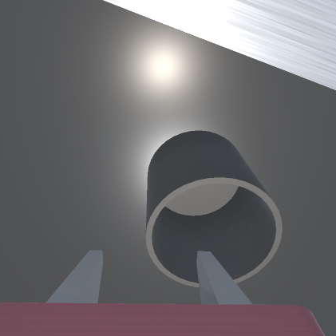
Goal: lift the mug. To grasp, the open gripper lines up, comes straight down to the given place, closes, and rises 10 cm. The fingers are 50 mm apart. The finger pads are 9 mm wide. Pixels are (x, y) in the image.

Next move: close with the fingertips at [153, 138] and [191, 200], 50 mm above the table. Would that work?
Yes
